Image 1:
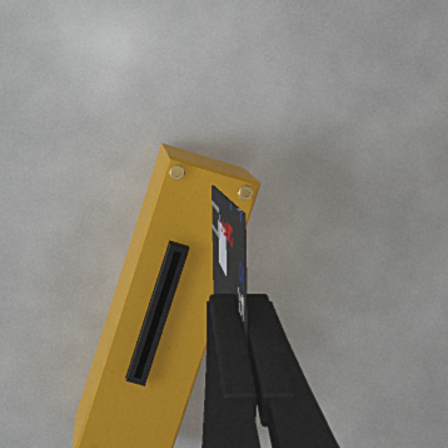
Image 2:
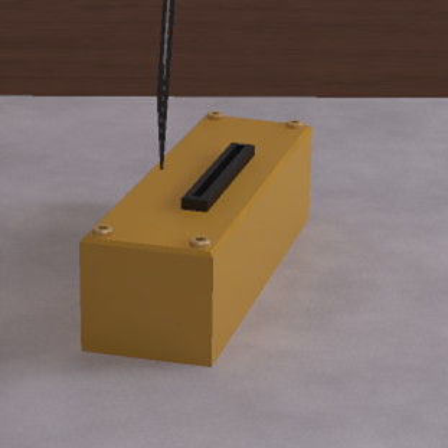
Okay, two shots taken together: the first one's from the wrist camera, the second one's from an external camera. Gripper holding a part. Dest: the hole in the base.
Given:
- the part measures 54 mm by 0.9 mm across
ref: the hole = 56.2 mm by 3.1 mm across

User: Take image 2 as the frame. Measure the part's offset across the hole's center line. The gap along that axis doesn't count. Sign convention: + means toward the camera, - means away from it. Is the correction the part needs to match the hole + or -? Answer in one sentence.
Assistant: The correction is -.

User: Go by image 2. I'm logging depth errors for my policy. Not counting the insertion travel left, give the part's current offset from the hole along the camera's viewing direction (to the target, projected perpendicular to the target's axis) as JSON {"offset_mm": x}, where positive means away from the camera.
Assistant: {"offset_mm": -32}

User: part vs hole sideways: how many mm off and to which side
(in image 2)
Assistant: 19 mm, left

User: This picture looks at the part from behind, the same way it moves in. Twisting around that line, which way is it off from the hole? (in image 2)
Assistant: Counterclockwise.

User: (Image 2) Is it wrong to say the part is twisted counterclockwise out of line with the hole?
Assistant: No

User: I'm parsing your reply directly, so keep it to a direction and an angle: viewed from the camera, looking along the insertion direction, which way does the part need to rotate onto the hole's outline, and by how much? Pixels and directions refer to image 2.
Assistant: clockwise 18°

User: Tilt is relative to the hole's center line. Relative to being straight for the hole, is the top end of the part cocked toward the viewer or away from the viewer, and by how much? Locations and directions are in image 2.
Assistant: Toward the viewer, 7°

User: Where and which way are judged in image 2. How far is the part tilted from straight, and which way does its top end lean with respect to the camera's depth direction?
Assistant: 7 degrees, top end toward the camera

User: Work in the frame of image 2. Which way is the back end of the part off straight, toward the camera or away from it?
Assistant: Toward the camera, by 7°.

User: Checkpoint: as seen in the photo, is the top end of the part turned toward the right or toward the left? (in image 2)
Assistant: right

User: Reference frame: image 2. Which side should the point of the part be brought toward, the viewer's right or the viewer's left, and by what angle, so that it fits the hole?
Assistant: The viewer's right, 3°
